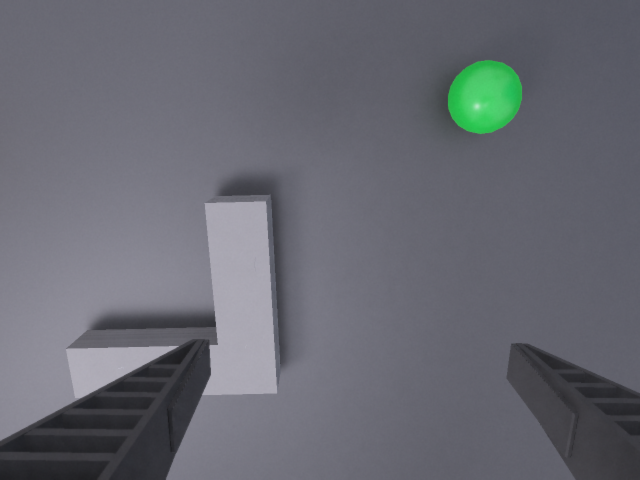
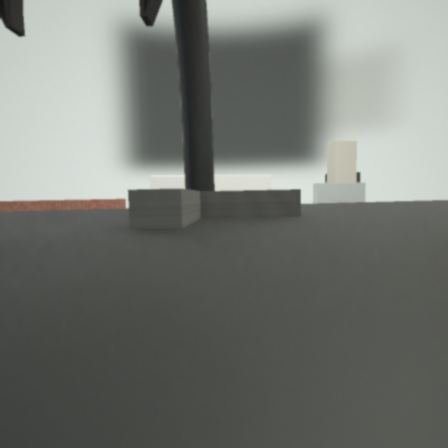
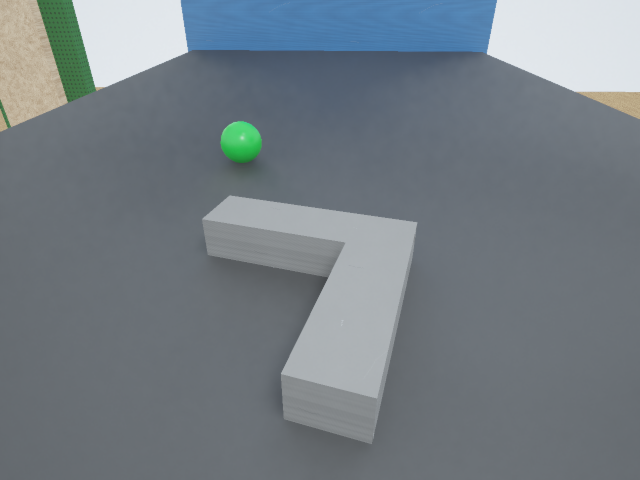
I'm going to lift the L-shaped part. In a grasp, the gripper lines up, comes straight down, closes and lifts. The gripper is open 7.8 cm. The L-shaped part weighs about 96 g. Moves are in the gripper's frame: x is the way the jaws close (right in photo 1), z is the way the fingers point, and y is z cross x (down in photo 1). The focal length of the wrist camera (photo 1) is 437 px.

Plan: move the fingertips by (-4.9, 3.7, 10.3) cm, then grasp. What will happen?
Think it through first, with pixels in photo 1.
Open fingertips: (165, 318) and (319, 320)
Their height above the table: 1.6 cm
Way in: clear.
The fingers overlap it by 0.5 cm from their tips.
Width at the pads: 2.8 cm
Once gripped, the pads press on it head-on.
Weight: about 96 g
Center of mass: (205, 324), 2.4 cm horizontally from the middle of where it's gripped
The pads can hold that.
Answer: It's held firmly, and lifts cleanly.

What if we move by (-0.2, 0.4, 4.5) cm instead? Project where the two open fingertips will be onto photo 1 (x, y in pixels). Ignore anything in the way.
(236, 303) and (451, 306)

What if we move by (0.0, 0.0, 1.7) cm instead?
(224, 328) and (485, 331)

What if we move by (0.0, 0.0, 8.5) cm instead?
(256, 261) and (429, 263)
